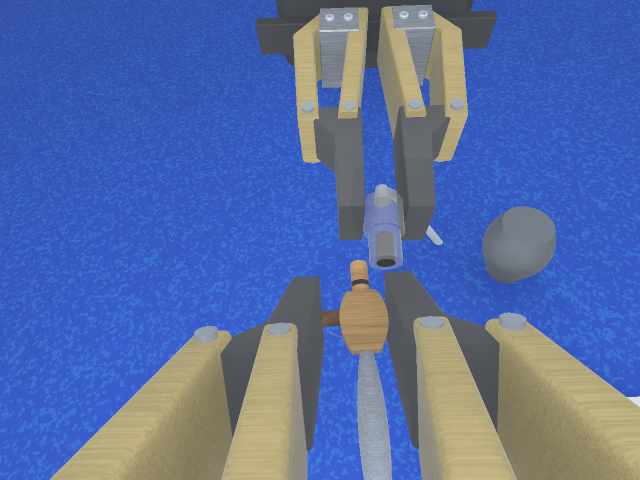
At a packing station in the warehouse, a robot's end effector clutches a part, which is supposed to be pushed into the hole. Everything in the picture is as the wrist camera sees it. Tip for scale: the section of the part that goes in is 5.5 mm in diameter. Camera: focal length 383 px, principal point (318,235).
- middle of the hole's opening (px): (386,262)
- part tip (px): (358,263)
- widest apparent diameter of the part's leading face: 17 px
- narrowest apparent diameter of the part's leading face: 7 px
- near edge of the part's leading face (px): (358,259)
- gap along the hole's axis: 0.3 mm
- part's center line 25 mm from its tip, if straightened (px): (359,341)
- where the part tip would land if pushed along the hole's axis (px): (358,262)
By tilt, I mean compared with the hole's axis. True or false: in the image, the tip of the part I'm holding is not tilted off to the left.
False
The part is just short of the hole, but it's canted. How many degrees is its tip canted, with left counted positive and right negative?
+4°
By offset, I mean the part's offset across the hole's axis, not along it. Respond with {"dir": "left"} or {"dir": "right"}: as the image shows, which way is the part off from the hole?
{"dir": "left"}
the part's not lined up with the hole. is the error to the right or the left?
to the left
